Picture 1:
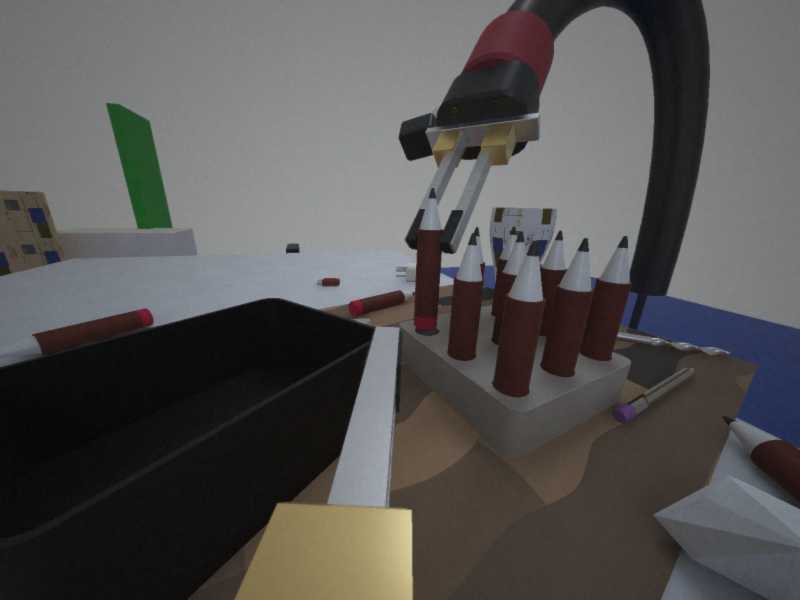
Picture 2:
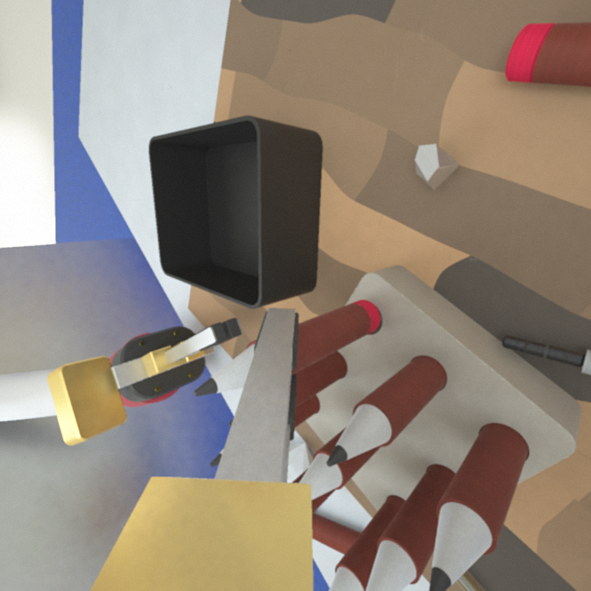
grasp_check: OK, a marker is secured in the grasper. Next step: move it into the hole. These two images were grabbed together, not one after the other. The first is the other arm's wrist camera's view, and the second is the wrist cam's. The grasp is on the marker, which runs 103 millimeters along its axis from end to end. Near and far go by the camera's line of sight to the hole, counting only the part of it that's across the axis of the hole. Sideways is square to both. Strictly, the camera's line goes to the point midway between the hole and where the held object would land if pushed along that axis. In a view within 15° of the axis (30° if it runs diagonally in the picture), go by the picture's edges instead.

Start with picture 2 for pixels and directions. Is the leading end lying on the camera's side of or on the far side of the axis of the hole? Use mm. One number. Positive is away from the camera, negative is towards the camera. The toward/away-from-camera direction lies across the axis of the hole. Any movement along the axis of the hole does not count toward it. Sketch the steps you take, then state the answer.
Picture 2: leading end at (366, 315), hole at (366, 318)
Picture 1: leading end at (425, 325), hole at (427, 330)
Let g be the gap along the axis, d the offset away from picture 2's camera, and s the offset downward in picture 2
s ≈ -1.4 mm
In picture 2 it looks -0.3 mm out along the axis: 0.58 g + 0.81 d + 0.01 s = -0.3
In picture 1 it looks 3.7 mm out along the axis: 0.91 g - 0.4 d + 0.07 s = 3.7
Solving: g = 3.1 mm, d = -2.5 mm
So: -2.5
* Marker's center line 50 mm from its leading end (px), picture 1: (428, 264)
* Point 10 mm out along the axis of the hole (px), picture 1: (427, 318)
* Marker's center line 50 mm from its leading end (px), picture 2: (304, 343)
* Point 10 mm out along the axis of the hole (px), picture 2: (356, 322)
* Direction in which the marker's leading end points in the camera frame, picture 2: [0.69, -0.20, 0.70]
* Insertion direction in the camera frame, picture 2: [0.69, -0.20, 0.70]
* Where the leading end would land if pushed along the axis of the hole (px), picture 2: (368, 314)
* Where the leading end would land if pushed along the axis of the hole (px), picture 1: (425, 329)
